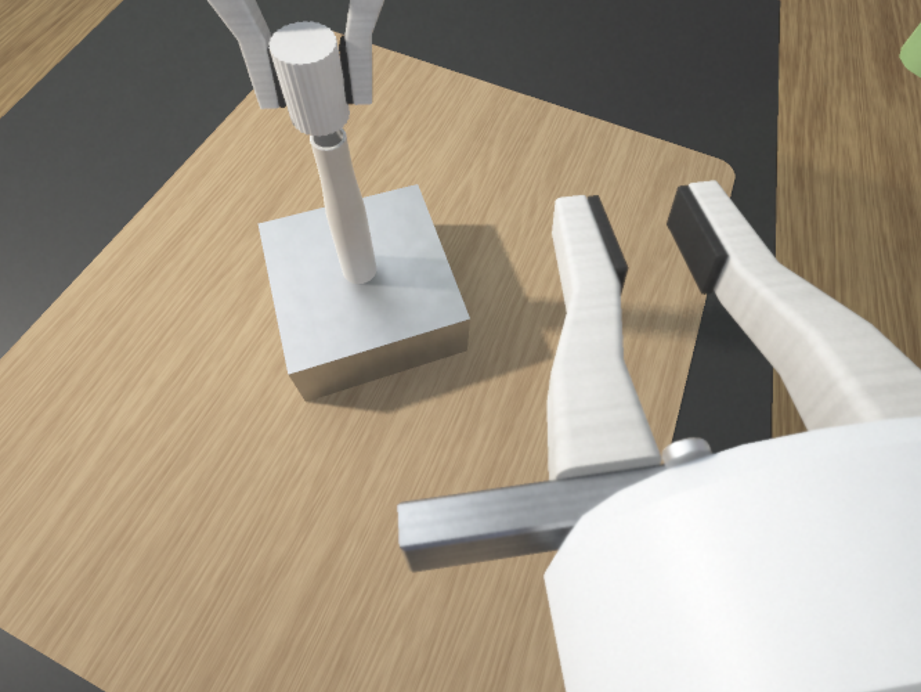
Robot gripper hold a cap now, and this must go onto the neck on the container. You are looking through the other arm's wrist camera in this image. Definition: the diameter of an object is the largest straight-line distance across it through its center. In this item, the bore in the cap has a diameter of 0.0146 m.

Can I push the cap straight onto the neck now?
Not yet. Shift the cap 0.7 mm right. Then guide it straight on.
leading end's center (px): (320, 114)
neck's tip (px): (327, 136)
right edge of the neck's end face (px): (345, 133)
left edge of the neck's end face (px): (309, 139)
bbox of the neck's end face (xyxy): [309, 123, 346, 150]
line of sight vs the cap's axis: 46°
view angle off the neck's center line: 44°
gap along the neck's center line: 10.8 mm
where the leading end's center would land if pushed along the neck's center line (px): (325, 136)
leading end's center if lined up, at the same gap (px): (322, 114)
